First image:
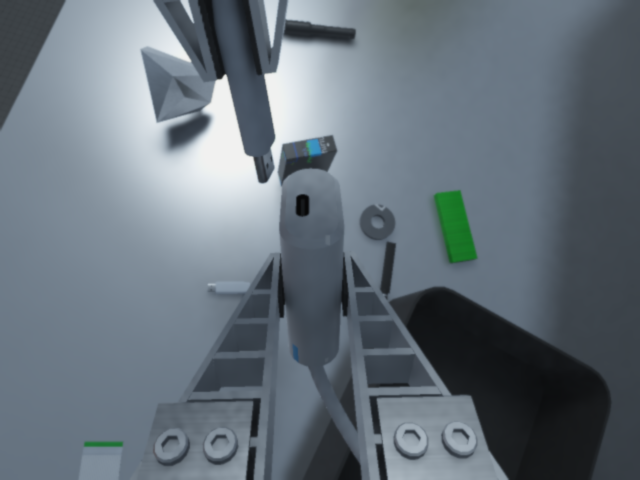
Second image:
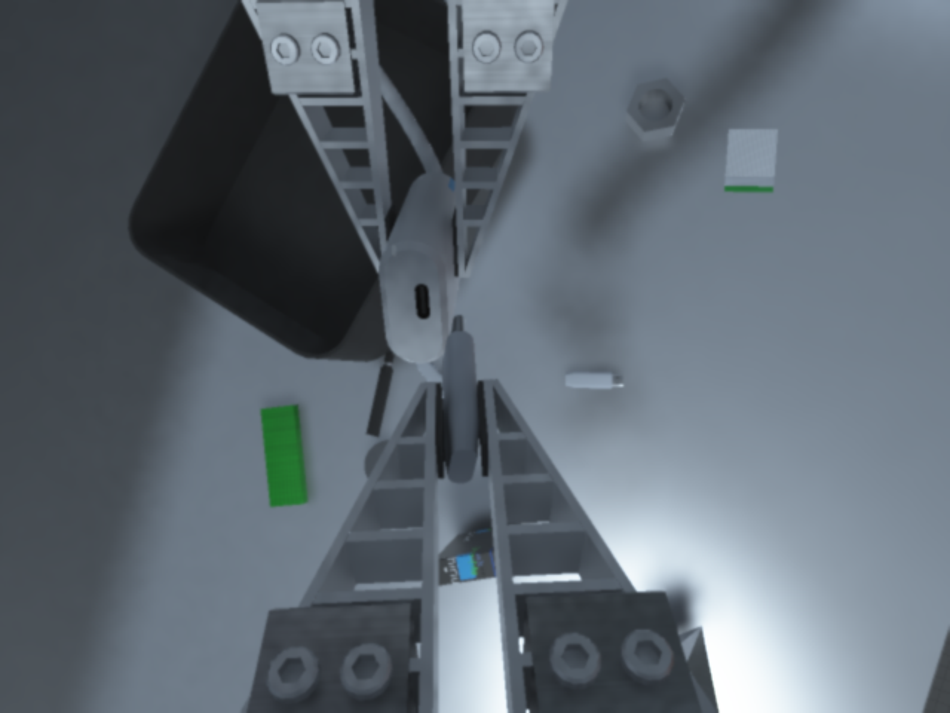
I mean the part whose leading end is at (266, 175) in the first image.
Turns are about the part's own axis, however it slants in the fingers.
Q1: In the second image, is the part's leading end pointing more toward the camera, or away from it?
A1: away

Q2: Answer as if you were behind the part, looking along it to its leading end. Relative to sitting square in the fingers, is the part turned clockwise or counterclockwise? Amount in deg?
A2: clockwise, 10°

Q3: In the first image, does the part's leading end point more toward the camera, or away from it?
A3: away
